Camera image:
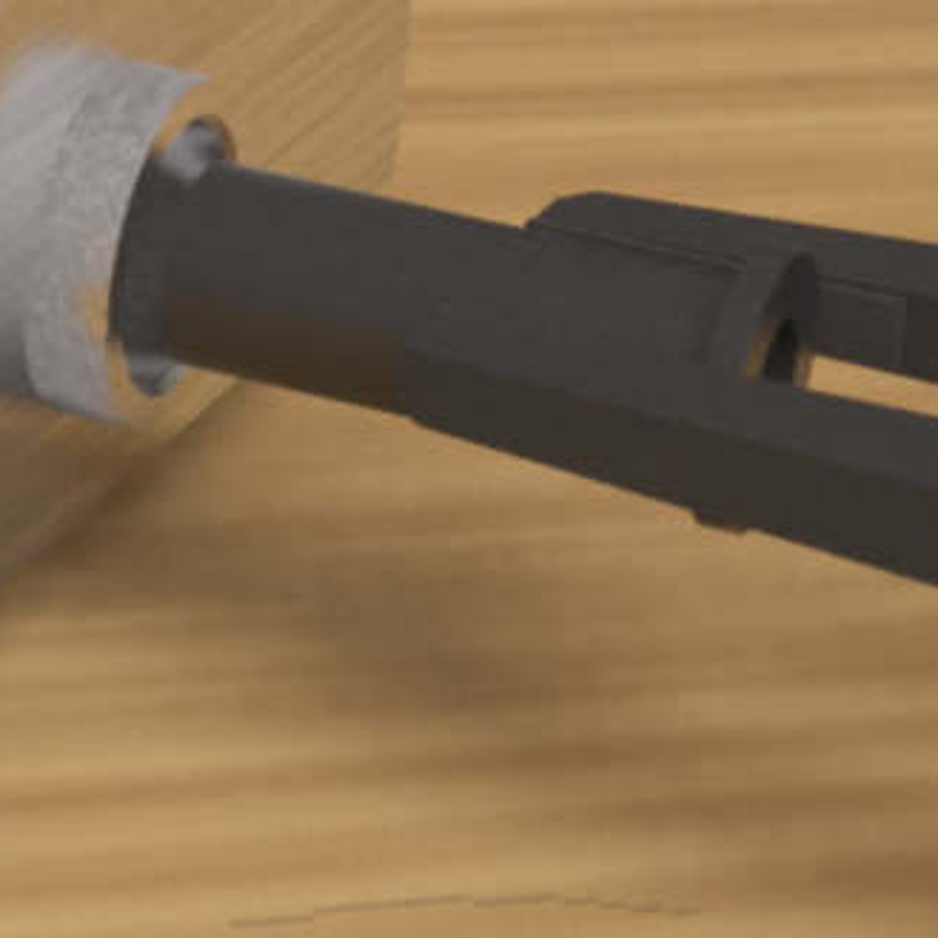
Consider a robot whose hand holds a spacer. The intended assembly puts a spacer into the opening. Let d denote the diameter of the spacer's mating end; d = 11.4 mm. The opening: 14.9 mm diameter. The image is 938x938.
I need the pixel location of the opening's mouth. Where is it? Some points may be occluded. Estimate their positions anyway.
(181, 256)

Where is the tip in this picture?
(201, 263)

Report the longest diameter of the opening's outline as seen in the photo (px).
271

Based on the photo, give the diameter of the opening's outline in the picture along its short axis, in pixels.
95

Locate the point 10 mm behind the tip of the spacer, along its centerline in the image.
(369, 301)

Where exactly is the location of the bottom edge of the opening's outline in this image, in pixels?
(152, 388)

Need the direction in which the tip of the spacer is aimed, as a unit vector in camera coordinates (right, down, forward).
[-0.91, -0.25, 0.33]

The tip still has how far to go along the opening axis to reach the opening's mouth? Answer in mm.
1 mm

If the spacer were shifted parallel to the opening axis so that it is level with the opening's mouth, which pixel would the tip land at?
(179, 258)

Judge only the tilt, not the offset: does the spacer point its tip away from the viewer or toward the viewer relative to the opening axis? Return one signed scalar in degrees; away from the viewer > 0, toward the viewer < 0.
0.0

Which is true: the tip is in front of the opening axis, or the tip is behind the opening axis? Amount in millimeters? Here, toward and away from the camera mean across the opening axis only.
0 mm
